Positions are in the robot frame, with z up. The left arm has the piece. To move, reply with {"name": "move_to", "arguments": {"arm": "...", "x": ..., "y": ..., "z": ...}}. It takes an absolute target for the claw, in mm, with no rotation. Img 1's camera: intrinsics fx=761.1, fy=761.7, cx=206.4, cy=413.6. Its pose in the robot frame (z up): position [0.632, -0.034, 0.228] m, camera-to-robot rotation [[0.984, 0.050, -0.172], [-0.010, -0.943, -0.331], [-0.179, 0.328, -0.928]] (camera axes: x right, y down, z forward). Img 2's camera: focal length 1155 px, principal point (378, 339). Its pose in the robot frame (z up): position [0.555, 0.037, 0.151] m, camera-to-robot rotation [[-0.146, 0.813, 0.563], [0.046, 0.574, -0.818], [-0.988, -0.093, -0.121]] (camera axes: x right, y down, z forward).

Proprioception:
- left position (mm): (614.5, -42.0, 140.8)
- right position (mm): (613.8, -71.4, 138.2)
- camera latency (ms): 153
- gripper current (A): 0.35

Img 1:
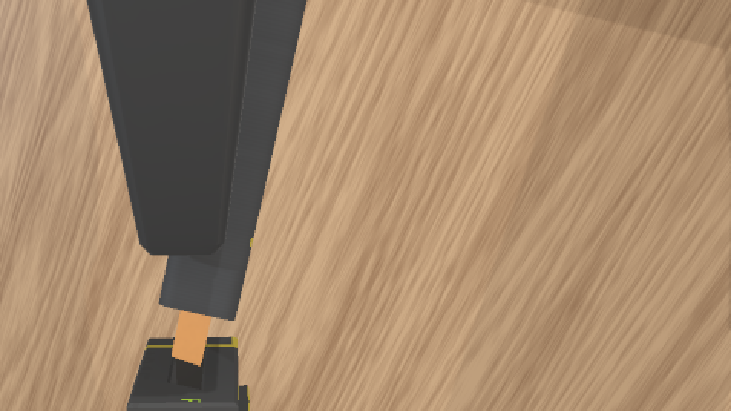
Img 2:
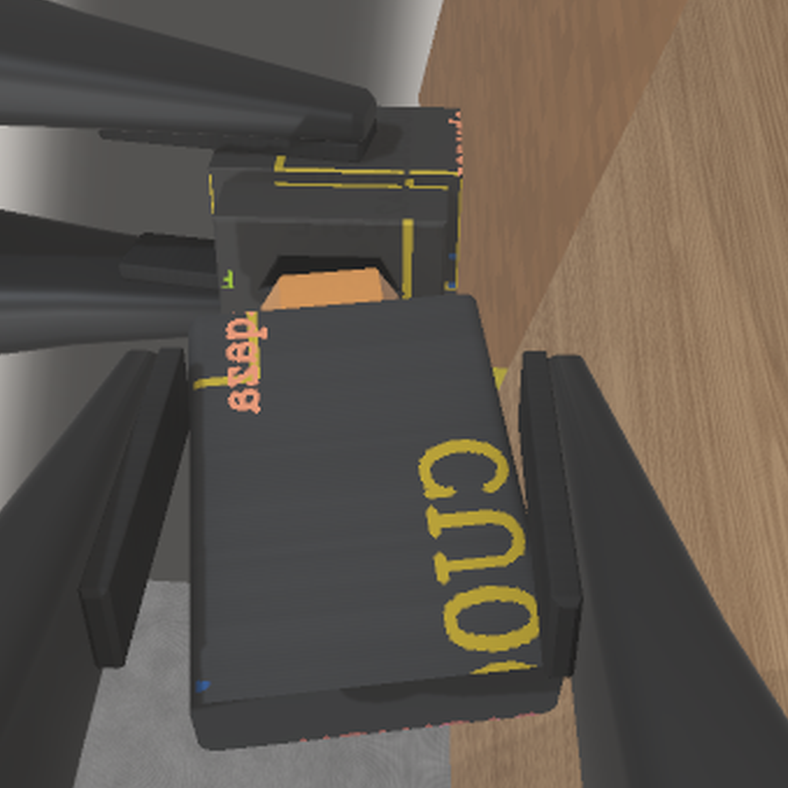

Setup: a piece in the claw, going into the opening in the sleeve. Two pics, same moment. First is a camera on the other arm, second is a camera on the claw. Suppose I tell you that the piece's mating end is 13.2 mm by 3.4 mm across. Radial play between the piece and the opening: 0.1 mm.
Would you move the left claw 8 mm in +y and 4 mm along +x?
{"name": "move_to", "arguments": {"arm": "left", "x": 618.5, "y": -34.0, "z": 140.8}}
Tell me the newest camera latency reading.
153 ms
